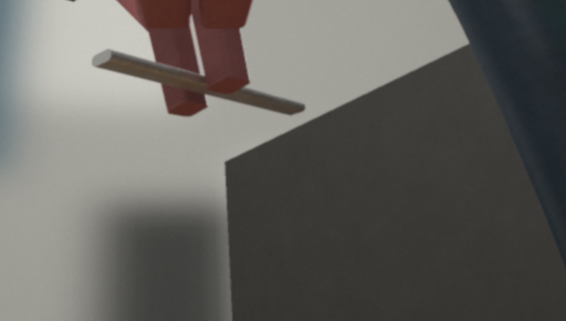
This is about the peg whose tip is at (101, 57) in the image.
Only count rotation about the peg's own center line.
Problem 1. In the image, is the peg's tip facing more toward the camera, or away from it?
Toward

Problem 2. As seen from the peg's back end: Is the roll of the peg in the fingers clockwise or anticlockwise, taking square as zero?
Anticlockwise
